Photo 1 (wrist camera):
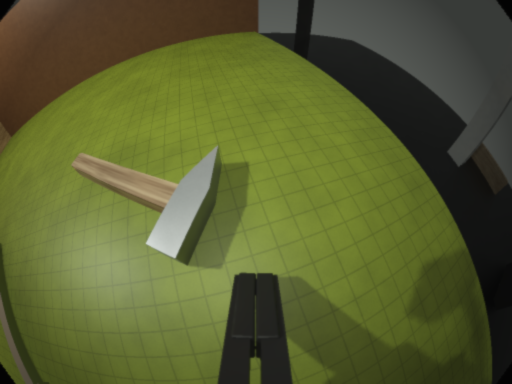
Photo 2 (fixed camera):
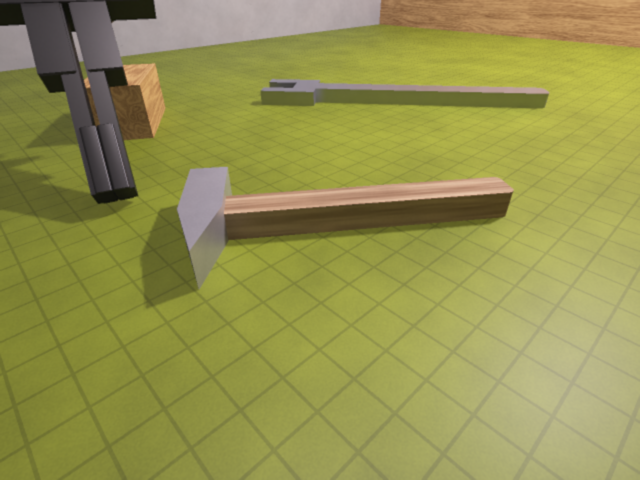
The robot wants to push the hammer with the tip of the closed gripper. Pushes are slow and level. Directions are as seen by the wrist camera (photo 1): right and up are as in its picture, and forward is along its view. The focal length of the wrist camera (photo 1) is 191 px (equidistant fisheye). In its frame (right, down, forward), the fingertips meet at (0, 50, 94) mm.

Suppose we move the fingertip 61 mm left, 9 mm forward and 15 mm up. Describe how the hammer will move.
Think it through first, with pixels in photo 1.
The push goes from (256, 285) to (157, 249).
In photo 1, it goes mostly left.
The center of mass is at (178, 205).
The push's line passes below the center of mass.
Pushing left, below the center of mass, turns it clockwise.
Answer: It slides, and turns clockwise by about 35° (seen from above).
